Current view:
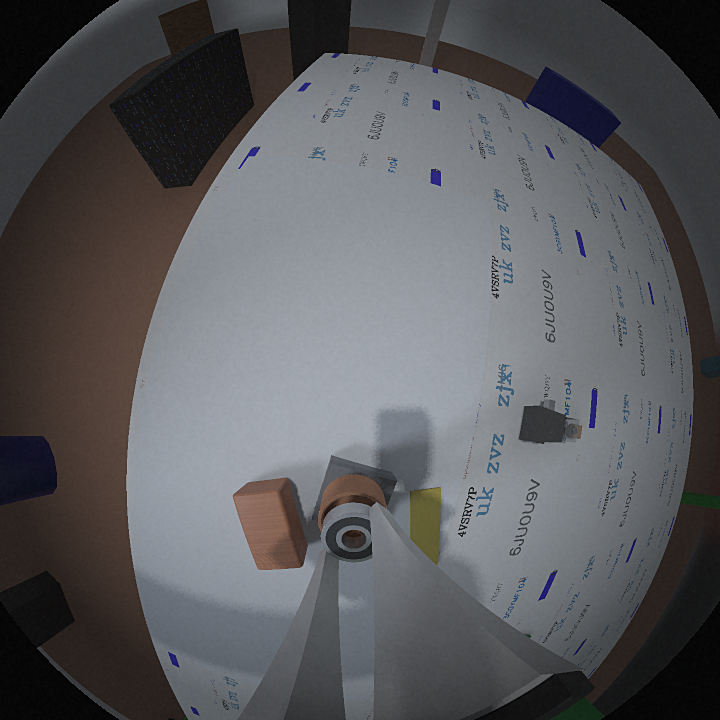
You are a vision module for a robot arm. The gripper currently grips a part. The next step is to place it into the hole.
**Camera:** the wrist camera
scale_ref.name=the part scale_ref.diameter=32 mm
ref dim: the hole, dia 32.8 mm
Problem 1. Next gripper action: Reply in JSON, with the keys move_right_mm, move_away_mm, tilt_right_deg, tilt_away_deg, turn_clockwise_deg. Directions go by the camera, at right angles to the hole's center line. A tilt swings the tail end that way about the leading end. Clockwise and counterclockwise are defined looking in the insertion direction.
{"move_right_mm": 0.0, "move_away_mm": 0.0, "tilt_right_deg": 0, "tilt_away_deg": 0, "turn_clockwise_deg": 0}
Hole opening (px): (353, 522)
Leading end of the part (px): (353, 528)
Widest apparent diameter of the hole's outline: 61 px
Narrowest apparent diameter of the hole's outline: 48 px
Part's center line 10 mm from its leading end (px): (353, 539)
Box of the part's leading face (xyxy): [322, 502, 384, 551]
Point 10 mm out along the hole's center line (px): (353, 532)
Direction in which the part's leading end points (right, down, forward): [-0.03, 0.03, 1.00]
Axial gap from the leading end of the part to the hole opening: 5.9 mm
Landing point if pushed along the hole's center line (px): (353, 522)
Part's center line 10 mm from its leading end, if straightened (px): (353, 539)
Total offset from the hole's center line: 0.0 mm
